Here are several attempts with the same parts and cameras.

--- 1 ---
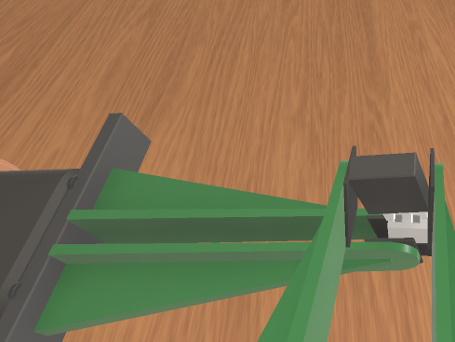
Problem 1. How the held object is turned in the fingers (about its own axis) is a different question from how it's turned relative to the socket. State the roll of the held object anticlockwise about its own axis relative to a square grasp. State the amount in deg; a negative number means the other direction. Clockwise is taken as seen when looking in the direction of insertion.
0
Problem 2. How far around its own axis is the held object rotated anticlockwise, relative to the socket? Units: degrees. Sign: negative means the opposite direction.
1
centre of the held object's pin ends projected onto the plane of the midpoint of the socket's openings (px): (407, 219)

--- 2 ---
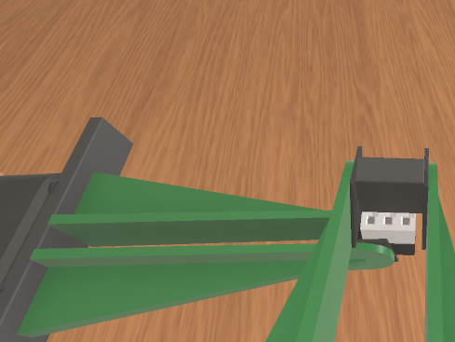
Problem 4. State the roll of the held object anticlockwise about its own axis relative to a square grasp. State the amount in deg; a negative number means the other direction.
0
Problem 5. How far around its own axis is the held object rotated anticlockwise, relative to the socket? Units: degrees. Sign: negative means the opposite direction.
0
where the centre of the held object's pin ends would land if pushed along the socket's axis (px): (393, 220)

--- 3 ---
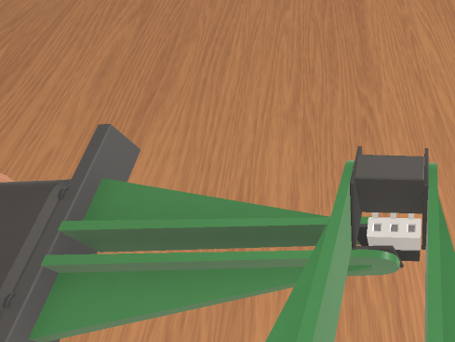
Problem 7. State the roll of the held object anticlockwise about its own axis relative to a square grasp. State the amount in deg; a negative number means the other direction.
0
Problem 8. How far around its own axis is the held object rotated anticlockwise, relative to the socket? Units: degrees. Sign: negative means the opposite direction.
0
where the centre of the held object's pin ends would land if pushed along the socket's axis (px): (394, 227)

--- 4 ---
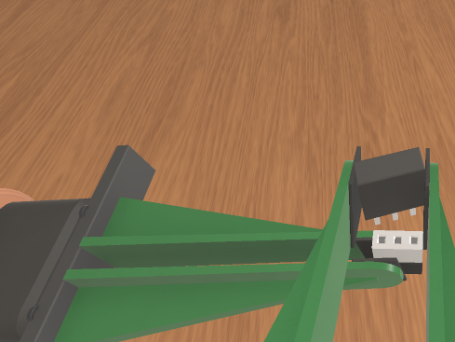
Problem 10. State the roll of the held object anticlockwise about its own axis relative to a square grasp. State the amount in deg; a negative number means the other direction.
16
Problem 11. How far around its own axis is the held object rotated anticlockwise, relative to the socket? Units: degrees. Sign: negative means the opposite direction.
16
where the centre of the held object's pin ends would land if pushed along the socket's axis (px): (397, 245)

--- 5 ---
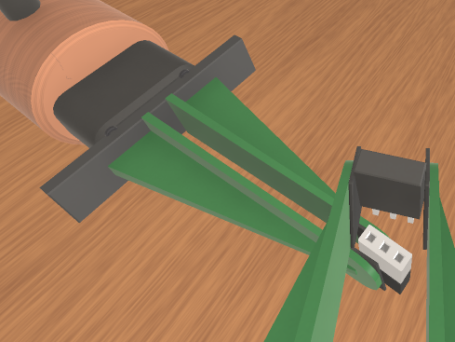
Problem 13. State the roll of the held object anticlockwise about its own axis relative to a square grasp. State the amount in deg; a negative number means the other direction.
-11
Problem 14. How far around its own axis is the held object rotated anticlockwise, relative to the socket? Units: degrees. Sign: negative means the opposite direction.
21
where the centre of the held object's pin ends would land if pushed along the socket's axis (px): (393, 231)

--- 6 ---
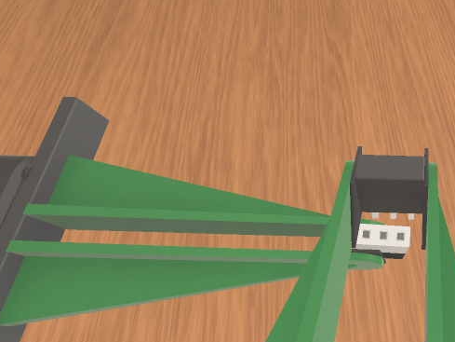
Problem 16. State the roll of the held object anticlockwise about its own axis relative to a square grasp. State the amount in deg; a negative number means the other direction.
0
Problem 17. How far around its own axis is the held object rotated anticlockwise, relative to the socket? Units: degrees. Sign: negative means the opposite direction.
0
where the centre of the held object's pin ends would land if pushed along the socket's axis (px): (391, 223)
